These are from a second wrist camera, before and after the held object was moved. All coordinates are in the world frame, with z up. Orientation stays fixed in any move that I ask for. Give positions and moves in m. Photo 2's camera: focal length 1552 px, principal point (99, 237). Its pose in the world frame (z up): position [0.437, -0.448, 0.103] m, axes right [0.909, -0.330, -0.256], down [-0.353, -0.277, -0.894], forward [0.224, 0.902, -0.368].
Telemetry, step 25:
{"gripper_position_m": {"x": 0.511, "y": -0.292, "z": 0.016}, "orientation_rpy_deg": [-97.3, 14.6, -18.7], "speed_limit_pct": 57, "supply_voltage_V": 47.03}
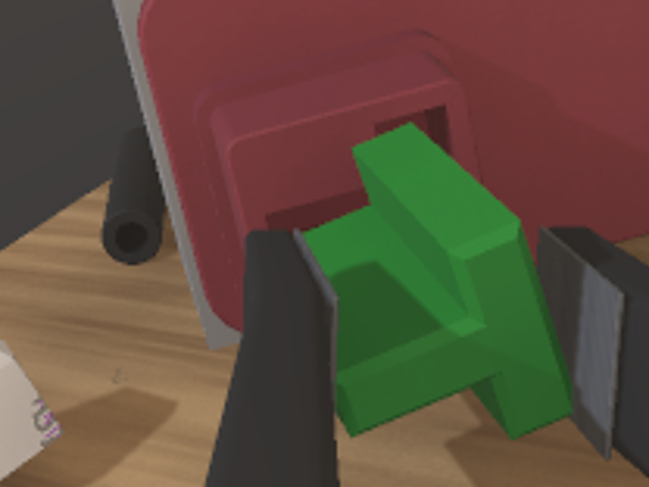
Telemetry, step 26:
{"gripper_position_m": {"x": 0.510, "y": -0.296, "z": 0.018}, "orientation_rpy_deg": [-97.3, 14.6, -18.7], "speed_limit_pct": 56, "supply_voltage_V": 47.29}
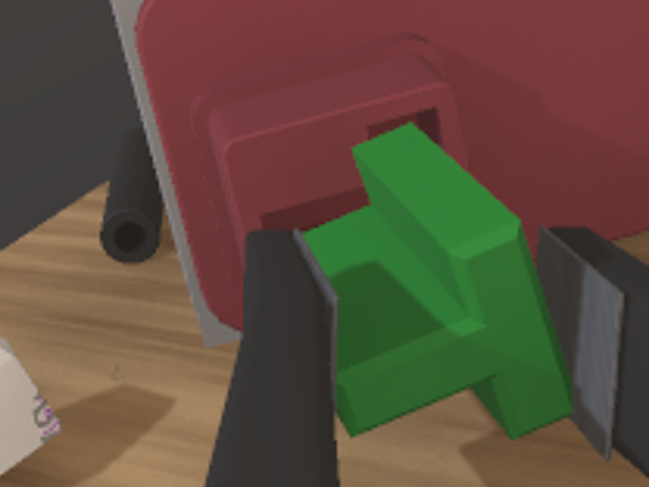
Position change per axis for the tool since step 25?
{"x": -0.001, "y": -0.004, "z": 0.002}

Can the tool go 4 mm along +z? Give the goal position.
{"x": 0.510, "y": -0.296, "z": 0.022}
